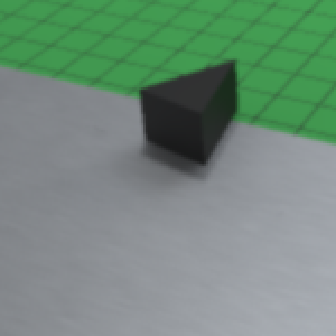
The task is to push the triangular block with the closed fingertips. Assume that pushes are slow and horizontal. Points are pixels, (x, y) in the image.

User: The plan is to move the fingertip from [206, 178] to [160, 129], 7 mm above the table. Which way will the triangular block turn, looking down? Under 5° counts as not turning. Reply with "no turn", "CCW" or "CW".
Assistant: CW
